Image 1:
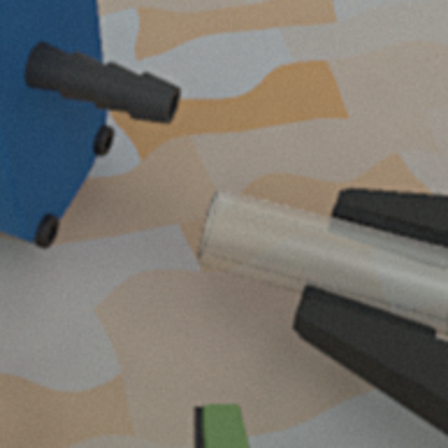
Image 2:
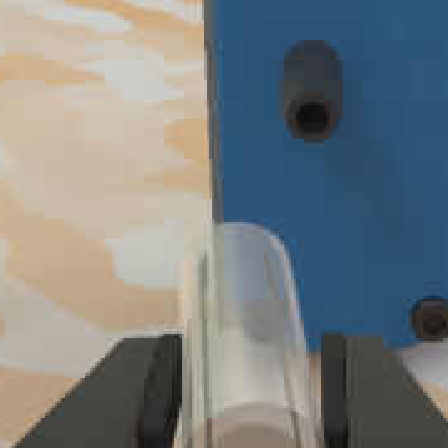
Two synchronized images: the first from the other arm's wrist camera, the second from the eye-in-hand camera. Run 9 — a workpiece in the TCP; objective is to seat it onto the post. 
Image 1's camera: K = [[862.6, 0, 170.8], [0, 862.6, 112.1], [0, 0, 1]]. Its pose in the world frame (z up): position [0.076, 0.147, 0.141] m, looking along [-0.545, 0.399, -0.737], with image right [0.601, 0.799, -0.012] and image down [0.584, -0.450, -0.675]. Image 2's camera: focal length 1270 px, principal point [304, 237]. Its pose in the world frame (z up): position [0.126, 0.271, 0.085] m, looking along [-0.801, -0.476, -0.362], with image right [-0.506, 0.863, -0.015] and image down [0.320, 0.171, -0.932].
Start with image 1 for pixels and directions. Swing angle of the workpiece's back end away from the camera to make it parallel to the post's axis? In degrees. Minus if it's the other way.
-5
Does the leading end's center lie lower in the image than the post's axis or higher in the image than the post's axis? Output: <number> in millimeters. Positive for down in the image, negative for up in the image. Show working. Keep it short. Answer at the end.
Leading end at [207, 226], post at [173, 105]
Gap along the axis ≈ 9.4 mm
Pushed straight on, it lands at [152, 207]
Its miss has a component of 103.1 px down in the image
Scale that way ≈ 6.43 px/mm
Offset = 103.1 / 6.43 = 16.0 mm
So: 16.0
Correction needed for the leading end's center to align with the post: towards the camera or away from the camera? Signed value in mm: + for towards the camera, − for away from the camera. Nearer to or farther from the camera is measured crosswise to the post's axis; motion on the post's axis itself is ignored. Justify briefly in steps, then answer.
Image 1: leading end at [207, 226], post at [173, 105]
Image 2: leading end at [235, 271], post at [312, 118]
Let g be the gap along the axis, d the offset away from image 1's camera, and s the offset downward in image 1
s ≈ 16.0 mm
In image 1 it looks 10.6 mm out along the axis: 0.96 g + 0.27 d - 0.02 s = 10.6
In image 2 it looks 17.1 mm out along the axis: 0.27 g + 0.76 d + 0.58 s = 17.1
Solving: g = 9.4 mm, d = 6.9 mm
So: 6.9
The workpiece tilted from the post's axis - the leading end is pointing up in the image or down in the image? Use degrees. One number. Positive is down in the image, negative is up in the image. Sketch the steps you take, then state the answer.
Leading end at [207, 226]
30 mm back along its center line: [400, 279]
If it were straight, that would be at [398, 290]
The difference has a component of 10.4 px up in the image
At about 6.78 px/mm, that's 10.4 / 6.78 = 1.5 mm
Its back end leans asin(1.5 / 30) = 3° that way, so its leading end points down in the image
So: 3
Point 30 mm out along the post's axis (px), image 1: [366, 163]
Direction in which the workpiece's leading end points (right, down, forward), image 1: [-0.95, -0.24, 0.18]
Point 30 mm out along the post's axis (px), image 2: [312, 206]
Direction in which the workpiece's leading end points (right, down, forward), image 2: [-0.09, -0.40, 0.91]
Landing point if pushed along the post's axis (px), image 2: [240, 240]
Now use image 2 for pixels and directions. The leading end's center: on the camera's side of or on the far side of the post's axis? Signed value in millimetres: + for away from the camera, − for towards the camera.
15.8
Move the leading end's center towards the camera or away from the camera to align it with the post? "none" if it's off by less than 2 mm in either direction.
Towards
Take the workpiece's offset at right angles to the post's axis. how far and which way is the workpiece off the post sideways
7.3 mm left
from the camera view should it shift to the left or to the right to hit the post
to the right
